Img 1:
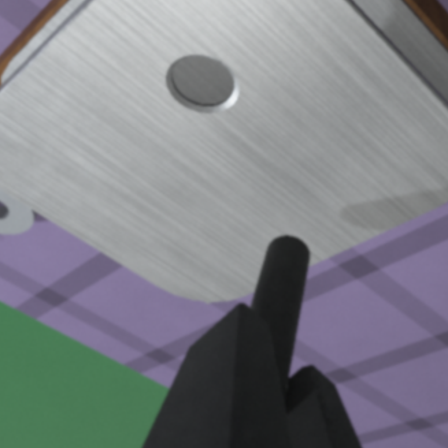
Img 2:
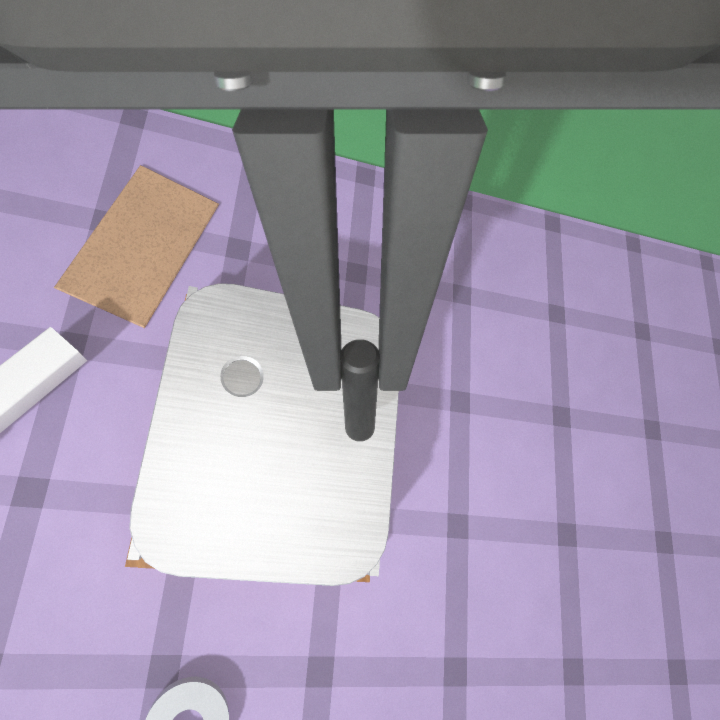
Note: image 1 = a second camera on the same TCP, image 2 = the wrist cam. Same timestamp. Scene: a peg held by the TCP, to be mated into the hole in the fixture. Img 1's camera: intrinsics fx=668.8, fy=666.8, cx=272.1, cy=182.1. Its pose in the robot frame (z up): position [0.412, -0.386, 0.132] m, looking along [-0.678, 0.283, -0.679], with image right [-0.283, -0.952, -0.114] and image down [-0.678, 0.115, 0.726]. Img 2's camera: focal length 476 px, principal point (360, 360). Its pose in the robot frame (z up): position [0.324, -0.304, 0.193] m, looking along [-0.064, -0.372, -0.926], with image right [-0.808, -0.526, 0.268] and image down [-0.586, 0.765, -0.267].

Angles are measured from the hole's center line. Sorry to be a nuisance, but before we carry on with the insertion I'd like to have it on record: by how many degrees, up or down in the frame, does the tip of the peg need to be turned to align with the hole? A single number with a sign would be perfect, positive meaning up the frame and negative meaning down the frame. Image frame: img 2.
+14°
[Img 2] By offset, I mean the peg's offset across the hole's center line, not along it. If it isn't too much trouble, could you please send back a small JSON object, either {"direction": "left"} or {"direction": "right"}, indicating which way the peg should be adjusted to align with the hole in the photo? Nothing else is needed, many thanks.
{"direction": "left"}
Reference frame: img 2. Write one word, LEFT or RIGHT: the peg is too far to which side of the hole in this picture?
RIGHT
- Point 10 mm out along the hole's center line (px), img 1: (192, 119)
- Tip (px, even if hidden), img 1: (288, 252)
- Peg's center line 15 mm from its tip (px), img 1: (279, 291)
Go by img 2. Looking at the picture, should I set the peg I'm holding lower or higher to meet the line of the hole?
higher
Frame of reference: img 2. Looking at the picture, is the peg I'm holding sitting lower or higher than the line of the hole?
lower
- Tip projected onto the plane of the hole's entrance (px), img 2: (353, 432)
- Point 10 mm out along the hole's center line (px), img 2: (243, 369)
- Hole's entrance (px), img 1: (202, 85)
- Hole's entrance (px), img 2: (242, 376)
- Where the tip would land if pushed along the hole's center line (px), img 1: (292, 221)
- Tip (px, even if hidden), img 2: (359, 428)
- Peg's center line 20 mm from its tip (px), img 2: (359, 402)
